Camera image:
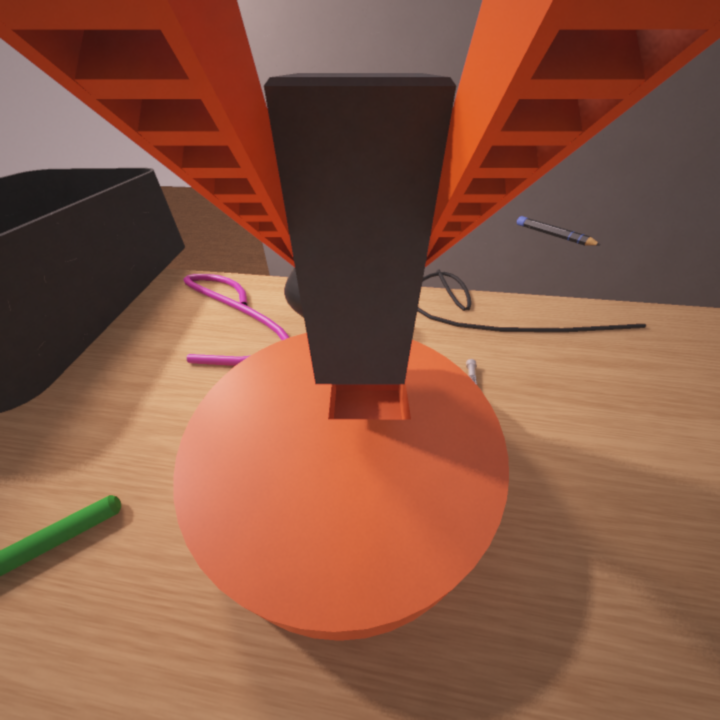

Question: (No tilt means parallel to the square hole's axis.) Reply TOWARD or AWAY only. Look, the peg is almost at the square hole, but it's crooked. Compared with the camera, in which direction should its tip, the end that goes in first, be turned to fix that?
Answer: TOWARD
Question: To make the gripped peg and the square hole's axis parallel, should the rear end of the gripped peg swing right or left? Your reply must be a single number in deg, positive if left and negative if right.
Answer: 0.1
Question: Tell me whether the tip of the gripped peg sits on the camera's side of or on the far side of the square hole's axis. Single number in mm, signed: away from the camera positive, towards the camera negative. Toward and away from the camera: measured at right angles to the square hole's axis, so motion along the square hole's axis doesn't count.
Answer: 3.1
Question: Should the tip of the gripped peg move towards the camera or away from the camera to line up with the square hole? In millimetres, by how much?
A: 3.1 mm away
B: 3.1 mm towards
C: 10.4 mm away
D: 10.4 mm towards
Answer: B
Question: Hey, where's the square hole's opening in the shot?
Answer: (368, 388)
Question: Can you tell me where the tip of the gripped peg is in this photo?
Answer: (359, 355)
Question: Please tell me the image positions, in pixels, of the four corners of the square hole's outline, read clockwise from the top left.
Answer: (333, 362), (402, 362), (411, 419), (328, 419)
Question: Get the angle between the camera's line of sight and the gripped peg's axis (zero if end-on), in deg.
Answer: 45.3 deg
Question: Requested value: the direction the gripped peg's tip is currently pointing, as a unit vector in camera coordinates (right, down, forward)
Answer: [0.00, 0.70, 0.71]
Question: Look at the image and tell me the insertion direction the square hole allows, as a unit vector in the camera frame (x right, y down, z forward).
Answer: [0.00, 0.73, 0.68]
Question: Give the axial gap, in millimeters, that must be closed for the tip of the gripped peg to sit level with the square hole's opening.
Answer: 17.1 mm
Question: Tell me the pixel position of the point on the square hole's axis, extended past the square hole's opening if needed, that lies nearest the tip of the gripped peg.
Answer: (369, 360)
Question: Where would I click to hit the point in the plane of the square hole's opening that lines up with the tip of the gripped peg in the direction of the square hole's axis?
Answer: (360, 382)
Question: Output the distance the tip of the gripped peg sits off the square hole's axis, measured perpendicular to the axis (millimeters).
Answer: 5.0 mm
